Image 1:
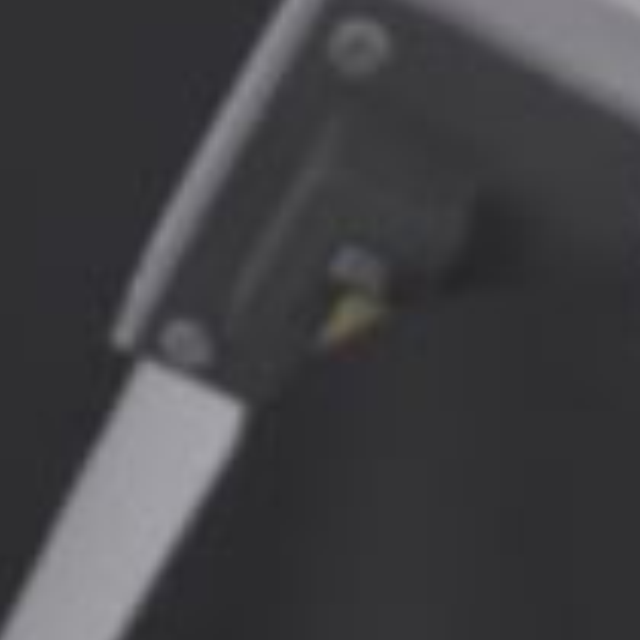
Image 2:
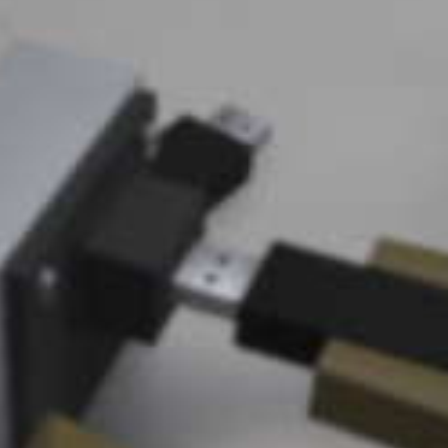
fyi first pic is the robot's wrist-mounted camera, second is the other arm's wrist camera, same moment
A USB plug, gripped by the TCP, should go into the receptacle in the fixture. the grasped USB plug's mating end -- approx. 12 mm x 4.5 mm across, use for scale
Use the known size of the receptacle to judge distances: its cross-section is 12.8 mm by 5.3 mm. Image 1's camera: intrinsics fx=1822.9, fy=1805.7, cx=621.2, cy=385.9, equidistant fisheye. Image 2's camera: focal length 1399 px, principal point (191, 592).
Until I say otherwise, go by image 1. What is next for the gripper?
It's lined up and straight, so guide it straight in.

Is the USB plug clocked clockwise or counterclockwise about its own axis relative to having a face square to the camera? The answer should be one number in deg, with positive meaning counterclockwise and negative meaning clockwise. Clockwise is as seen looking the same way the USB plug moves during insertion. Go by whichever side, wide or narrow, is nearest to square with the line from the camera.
-16
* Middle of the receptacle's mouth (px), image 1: (339, 292)
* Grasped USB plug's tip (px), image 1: (340, 293)
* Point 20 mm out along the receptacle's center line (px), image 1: (311, 410)
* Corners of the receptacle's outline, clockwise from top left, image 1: (345, 232), (393, 256), (334, 349), (287, 326)
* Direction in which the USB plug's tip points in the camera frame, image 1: [0.00, -0.58, 0.82]
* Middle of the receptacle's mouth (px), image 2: (181, 270)
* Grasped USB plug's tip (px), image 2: (182, 270)
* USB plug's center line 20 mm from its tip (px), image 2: (299, 305)
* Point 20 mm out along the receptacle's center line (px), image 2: (298, 305)
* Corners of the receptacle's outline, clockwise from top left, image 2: (196, 234), (194, 260), (166, 306), (168, 280)
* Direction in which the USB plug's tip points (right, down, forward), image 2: [-0.93, -0.32, 0.16]
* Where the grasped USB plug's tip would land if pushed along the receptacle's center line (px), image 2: (181, 270)
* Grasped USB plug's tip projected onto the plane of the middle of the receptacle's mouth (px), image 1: (340, 292)
